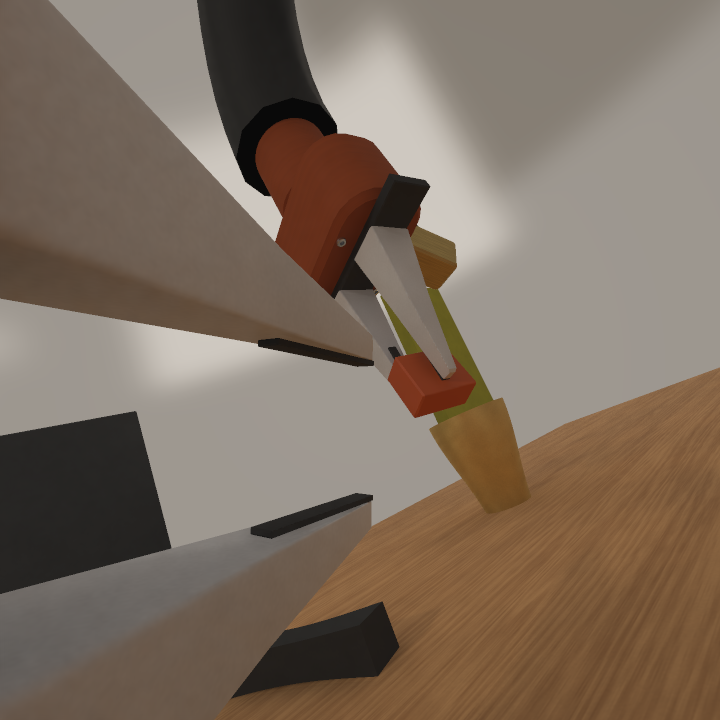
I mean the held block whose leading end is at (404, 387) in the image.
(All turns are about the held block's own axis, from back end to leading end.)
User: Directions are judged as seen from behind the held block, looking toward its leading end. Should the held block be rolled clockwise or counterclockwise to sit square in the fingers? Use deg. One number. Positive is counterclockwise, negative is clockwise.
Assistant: 11
